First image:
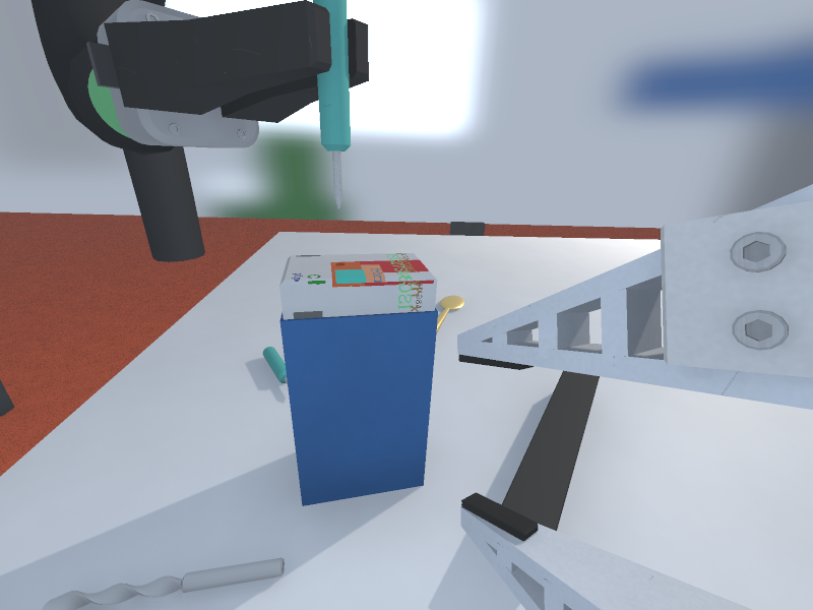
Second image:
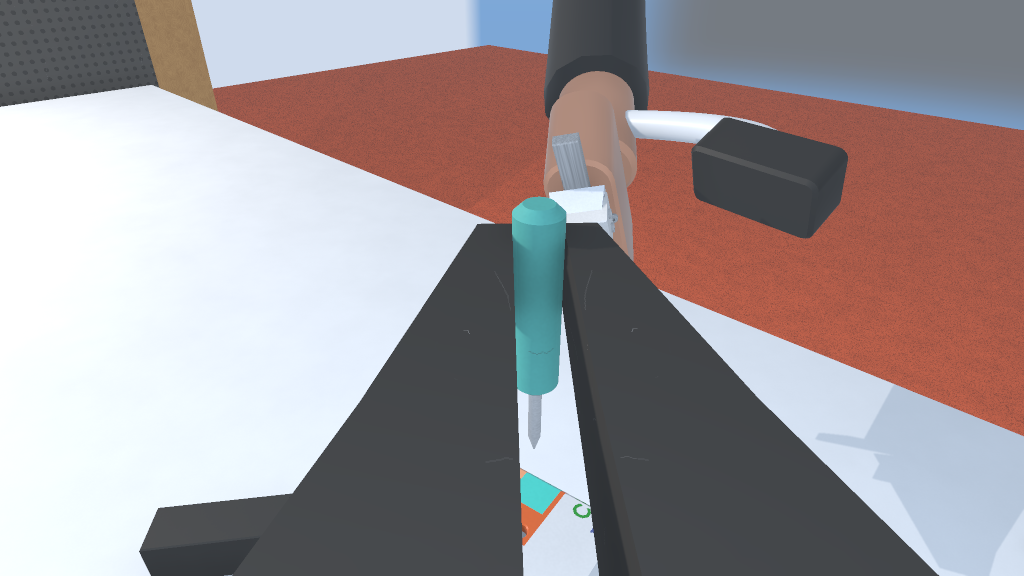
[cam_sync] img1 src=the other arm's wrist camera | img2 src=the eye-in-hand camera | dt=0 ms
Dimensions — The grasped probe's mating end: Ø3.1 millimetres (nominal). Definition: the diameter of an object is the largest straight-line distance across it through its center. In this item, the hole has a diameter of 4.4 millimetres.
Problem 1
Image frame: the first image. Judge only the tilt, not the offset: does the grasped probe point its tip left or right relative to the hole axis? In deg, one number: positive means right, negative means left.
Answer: 0
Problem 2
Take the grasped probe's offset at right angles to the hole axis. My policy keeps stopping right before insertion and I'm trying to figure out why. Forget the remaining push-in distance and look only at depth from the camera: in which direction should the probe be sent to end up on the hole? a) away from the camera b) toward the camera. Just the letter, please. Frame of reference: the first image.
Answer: a
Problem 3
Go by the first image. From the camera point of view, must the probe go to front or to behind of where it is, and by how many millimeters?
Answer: To behind, 6.5 mm
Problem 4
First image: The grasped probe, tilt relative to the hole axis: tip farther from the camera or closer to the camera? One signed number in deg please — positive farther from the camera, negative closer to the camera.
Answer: -2
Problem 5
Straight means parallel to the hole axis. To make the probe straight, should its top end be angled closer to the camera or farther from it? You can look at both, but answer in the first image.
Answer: It should be angled closer to the camera.
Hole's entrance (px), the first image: (339, 264)
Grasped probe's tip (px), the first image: (338, 209)
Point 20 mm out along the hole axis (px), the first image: (337, 216)
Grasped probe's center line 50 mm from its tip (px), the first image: (332, 51)
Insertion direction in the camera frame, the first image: [-0.04, 0.91, 0.41]
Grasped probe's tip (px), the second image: (534, 448)
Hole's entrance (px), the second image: (518, 530)
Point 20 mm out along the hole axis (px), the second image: (520, 476)
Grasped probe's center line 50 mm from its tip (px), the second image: (537, 274)
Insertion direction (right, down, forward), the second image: [-0.01, 0.86, 0.51]
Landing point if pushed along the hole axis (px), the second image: (531, 512)
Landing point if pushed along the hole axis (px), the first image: (341, 268)
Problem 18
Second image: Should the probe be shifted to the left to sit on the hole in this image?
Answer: Yes
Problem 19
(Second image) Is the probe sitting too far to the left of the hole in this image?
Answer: No
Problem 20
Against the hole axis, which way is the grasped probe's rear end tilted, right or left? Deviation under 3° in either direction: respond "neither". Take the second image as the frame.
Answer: neither
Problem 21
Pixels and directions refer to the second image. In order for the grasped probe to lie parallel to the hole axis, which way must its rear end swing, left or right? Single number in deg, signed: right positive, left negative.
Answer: 1
